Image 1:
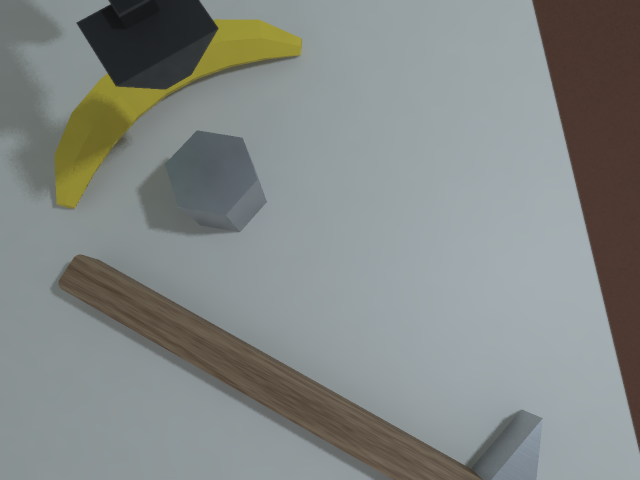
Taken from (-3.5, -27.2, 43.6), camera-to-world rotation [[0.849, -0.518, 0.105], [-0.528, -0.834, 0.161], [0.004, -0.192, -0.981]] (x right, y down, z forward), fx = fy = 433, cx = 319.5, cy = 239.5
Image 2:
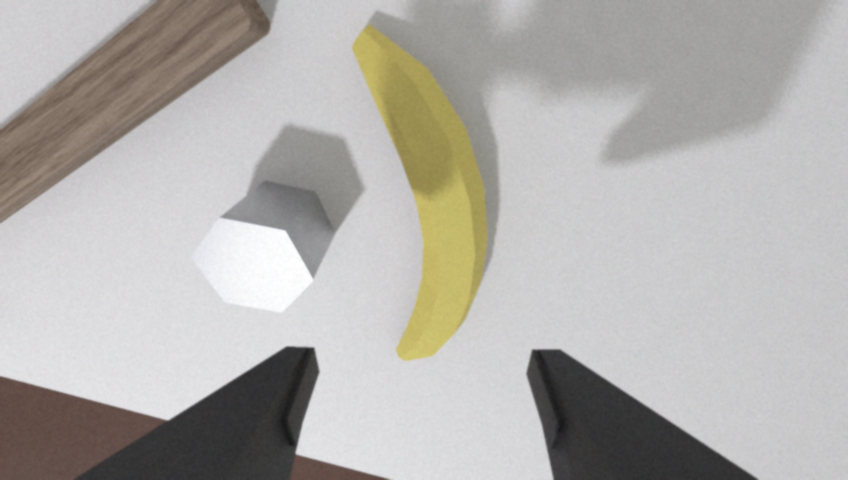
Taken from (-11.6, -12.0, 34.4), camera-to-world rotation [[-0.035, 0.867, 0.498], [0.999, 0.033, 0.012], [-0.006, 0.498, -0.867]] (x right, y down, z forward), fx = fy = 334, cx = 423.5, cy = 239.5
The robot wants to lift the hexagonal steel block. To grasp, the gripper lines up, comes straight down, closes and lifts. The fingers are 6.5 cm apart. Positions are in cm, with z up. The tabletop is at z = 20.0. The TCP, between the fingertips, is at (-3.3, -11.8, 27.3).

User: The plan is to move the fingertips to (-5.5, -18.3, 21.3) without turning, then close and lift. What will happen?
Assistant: It's held firmly, and lifts cleanly.
